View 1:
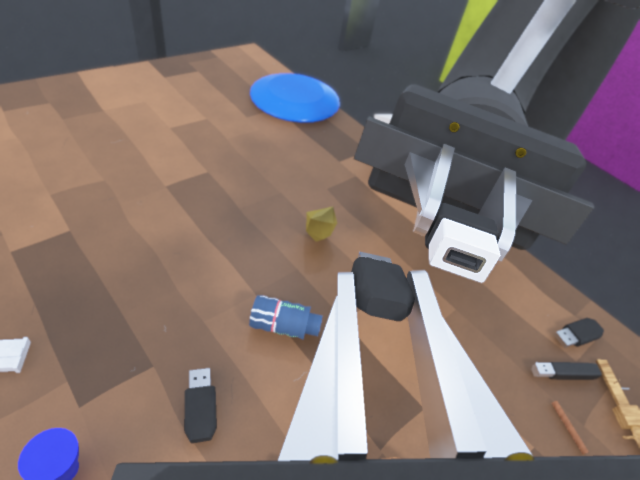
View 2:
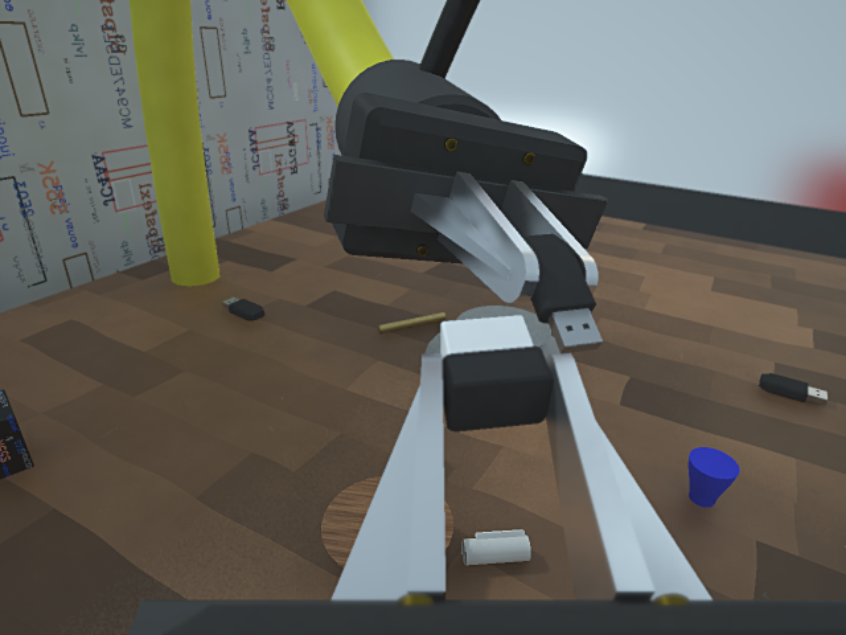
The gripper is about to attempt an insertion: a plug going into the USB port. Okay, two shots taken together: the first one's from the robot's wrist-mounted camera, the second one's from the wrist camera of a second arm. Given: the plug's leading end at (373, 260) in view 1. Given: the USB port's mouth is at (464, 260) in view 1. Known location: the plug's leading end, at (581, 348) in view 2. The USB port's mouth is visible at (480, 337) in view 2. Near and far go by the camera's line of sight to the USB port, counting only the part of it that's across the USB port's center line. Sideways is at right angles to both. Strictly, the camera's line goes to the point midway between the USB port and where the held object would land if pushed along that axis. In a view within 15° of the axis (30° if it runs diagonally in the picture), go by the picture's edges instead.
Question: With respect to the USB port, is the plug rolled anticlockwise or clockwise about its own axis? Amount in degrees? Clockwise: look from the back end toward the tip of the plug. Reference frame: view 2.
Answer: 4.5° anticlockwise

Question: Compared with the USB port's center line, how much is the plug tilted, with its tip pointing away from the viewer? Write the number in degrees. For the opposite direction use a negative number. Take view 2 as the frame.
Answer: 18.0

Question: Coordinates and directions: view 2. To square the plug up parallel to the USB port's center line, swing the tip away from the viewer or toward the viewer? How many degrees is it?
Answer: 18.0° toward

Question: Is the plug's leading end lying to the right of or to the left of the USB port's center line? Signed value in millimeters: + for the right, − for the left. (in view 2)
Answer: 25

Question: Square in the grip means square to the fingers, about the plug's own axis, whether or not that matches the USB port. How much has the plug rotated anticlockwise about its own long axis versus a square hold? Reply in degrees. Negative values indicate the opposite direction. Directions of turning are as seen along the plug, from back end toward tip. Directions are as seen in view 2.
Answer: -14.3

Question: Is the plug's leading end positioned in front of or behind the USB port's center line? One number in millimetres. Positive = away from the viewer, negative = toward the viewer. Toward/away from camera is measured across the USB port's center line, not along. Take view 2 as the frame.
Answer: 21

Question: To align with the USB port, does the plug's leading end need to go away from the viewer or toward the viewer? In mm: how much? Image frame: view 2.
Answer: 21 mm toward
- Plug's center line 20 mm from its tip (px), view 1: (379, 280)
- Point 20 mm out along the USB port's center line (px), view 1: (468, 294)
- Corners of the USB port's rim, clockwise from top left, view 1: (450, 249), (483, 260), (477, 270), (444, 259)
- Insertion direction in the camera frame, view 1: [0.19, -0.52, 0.83]
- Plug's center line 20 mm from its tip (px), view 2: (559, 292)
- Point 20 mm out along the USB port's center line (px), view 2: (468, 291)
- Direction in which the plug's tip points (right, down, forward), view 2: [0.21, 0.83, -0.51]
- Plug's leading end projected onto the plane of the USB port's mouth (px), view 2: (585, 356)
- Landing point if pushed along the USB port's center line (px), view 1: (374, 255)

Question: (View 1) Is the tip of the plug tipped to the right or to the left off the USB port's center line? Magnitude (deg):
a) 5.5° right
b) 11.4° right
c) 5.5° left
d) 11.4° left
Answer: d

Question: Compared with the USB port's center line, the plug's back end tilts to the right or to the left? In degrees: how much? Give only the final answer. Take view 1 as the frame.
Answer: 11.4° right
